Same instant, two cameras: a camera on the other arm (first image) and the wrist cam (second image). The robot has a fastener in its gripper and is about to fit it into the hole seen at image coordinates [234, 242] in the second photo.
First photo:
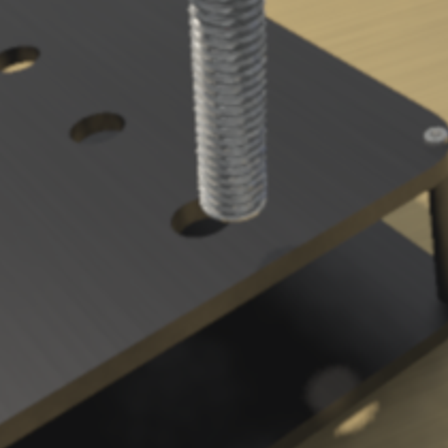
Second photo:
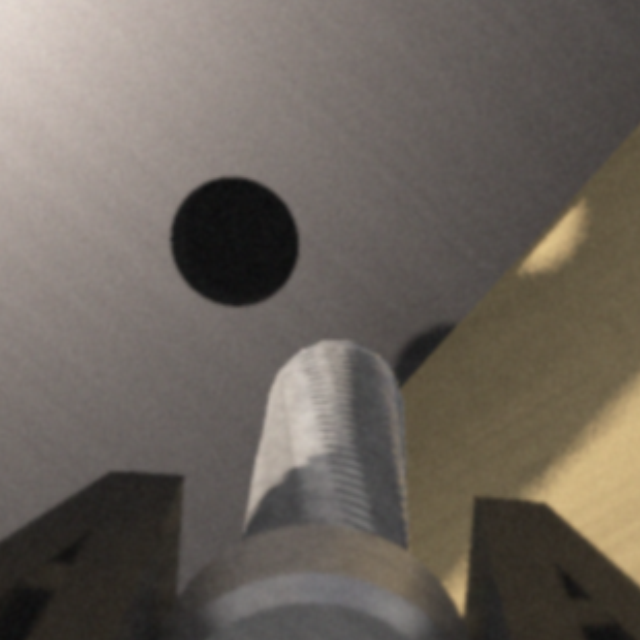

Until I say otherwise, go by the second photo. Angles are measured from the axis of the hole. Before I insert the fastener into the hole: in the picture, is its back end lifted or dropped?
Dropped
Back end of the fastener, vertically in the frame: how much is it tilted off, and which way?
2°, down
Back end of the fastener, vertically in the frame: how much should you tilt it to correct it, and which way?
2°, up
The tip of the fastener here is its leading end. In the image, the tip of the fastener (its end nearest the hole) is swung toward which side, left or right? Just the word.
left
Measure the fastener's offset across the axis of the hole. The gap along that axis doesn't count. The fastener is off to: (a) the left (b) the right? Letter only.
b
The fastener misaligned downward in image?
Yes
